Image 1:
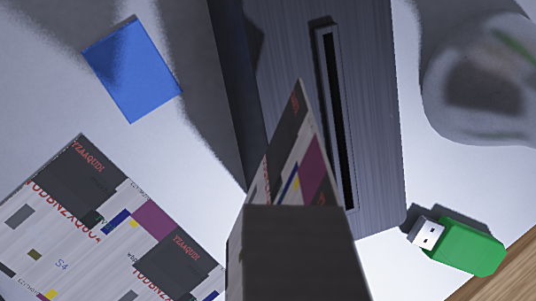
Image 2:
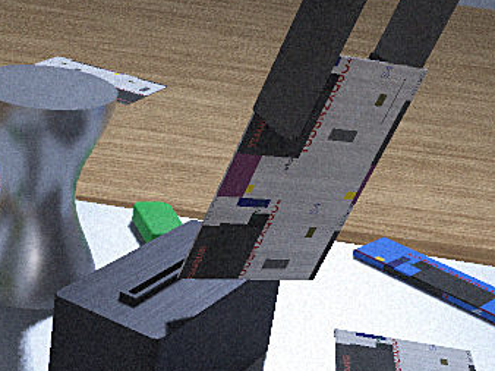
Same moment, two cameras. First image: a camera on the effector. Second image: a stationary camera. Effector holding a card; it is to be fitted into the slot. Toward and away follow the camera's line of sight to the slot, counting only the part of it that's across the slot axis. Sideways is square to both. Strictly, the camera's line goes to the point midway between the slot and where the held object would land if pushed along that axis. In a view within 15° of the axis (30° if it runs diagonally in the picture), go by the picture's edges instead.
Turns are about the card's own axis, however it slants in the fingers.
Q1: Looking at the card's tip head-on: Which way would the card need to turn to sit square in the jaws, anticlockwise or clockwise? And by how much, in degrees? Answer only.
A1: 19° clockwise
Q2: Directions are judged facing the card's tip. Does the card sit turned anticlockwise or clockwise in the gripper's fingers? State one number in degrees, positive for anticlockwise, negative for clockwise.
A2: 19
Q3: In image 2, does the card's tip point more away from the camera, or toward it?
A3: away
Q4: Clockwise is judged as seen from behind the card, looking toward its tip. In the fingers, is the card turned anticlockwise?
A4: no
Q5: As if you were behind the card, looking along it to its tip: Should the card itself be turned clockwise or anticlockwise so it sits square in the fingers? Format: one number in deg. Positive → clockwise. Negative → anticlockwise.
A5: -19
